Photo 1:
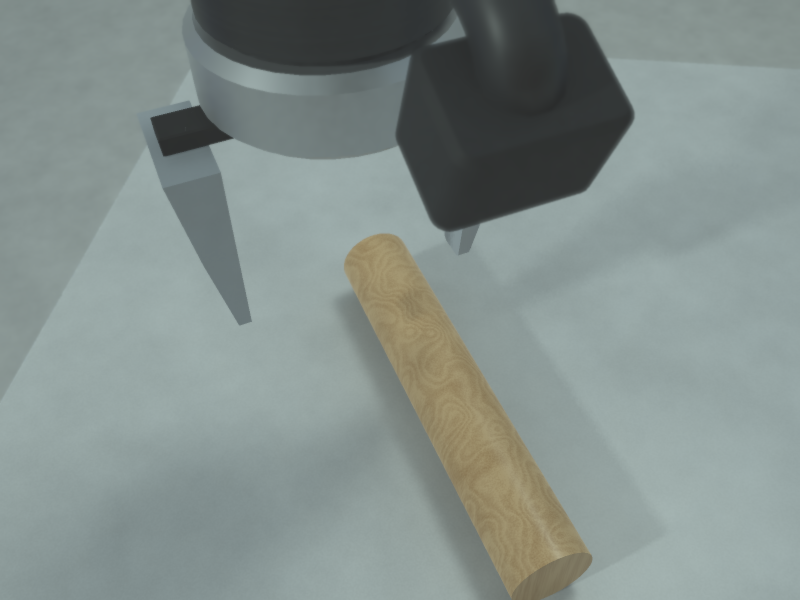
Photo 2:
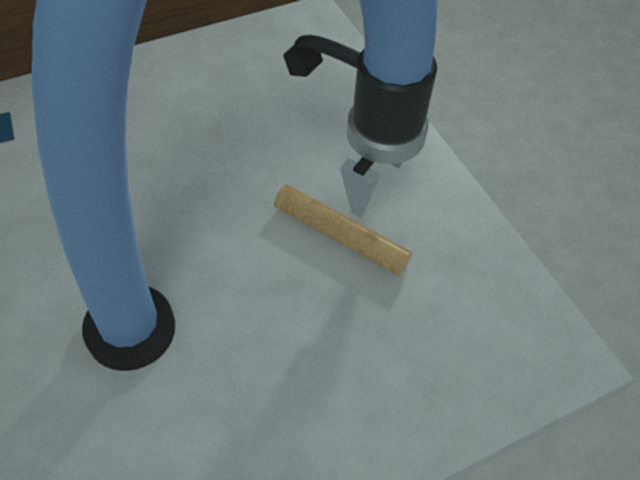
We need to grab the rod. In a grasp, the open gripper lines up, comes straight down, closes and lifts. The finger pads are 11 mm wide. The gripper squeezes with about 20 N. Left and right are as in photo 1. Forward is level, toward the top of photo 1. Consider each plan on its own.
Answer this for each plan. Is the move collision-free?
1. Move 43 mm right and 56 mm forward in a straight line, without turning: Yes.
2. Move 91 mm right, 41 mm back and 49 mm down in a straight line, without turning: No.
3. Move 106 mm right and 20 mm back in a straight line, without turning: Yes.
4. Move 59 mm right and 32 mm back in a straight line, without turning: Yes.
